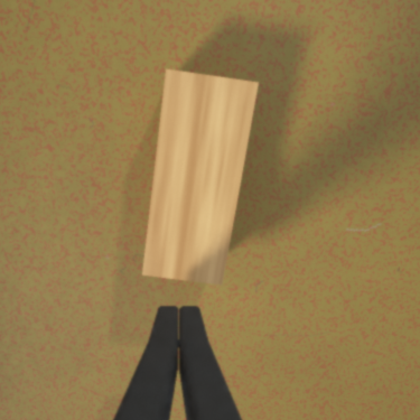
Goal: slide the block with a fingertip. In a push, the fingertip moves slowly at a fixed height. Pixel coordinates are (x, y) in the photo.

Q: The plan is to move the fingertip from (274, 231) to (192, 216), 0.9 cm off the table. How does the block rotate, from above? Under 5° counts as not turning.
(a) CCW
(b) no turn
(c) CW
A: c
